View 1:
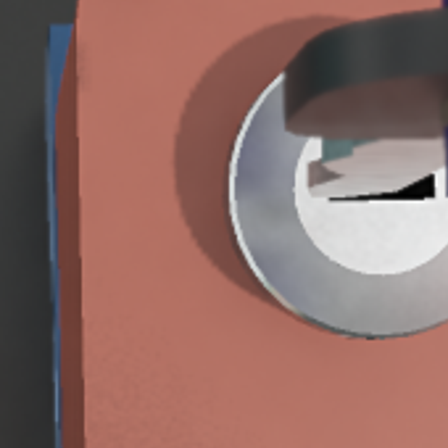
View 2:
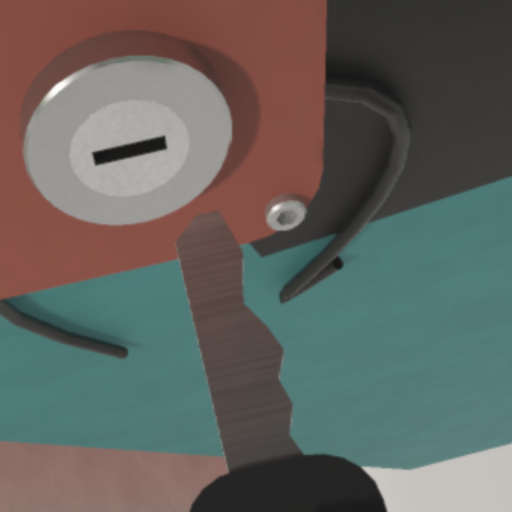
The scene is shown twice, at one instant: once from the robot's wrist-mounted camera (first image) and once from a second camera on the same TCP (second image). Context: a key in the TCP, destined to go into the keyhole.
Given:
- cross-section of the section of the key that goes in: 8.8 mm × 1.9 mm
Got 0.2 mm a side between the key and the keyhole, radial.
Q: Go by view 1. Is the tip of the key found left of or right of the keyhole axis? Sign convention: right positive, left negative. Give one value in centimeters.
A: -0.72
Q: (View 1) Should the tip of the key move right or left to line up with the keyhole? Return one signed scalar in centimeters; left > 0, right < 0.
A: -0.72
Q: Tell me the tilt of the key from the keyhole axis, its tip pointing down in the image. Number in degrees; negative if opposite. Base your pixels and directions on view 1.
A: 2.0
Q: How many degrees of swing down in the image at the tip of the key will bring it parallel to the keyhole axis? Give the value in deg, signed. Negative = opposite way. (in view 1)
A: -2.0
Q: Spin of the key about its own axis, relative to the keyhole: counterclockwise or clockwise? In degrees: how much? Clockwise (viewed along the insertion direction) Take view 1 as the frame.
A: 0.0 degrees
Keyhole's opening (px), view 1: [381, 187]
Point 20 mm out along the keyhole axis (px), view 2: [158, 279]
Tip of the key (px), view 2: [208, 218]
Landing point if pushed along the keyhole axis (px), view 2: [186, 132]
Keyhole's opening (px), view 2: [129, 150]
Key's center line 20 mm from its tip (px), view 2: [244, 362]
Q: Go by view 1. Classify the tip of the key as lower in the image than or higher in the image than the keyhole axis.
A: Lower
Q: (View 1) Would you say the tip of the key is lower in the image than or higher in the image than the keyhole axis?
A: Lower
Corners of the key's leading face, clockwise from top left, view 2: [196, 215], [218, 210], [219, 220], [197, 225]
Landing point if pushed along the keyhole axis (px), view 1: [296, 199]
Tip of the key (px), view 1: [328, 185]
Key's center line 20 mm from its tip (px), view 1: [389, 147]
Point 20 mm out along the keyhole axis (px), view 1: [445, 164]
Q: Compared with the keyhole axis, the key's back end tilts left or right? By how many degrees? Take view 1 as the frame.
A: 0.1 degrees left
